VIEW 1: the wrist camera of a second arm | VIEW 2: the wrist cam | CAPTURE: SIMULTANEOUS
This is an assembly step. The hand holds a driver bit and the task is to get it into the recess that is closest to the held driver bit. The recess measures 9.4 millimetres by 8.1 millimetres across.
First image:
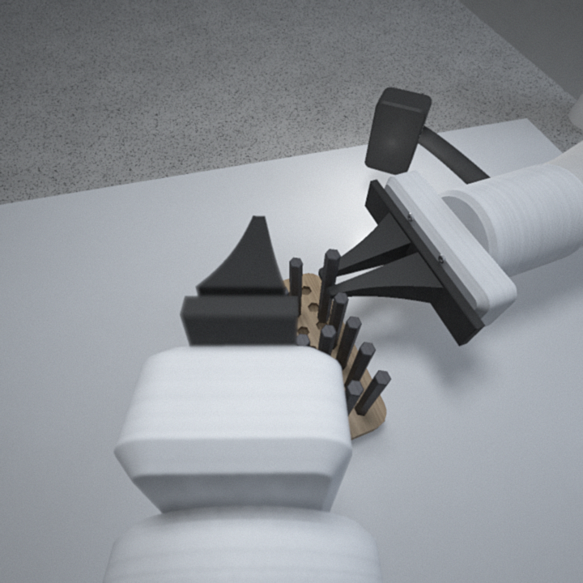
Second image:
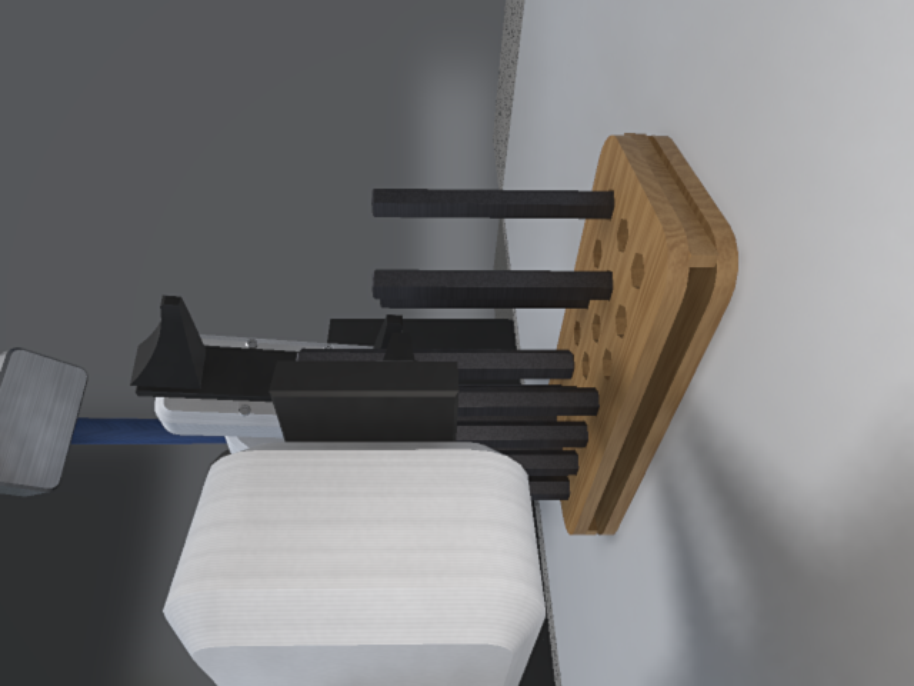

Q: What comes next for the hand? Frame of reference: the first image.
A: It's lined up and straight, so slide it straight in.
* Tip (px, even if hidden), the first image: (323,318)
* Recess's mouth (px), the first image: (322,325)
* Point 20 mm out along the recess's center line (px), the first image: (324,312)
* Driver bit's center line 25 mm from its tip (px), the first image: (325,301)
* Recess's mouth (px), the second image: (607,364)
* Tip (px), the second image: (571,364)
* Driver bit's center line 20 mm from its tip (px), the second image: (499,364)
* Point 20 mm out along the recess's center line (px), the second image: (535,364)
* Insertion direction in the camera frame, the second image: [1.00, 0.00, 0.03]
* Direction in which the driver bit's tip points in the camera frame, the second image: [1.00, 0.00, 0.03]
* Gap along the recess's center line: 10 mm
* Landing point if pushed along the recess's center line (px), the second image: (607,364)
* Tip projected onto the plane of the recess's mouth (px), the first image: (322,325)
